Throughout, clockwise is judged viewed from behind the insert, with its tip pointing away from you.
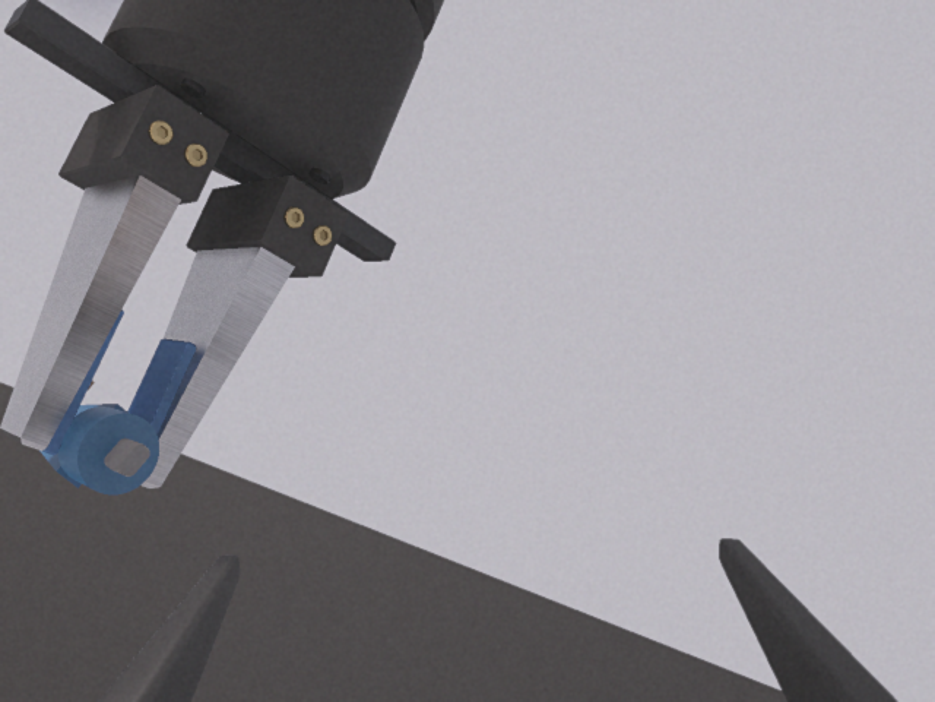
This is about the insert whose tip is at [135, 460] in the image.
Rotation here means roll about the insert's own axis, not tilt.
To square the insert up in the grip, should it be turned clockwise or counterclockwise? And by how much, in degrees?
Clockwise, 18°
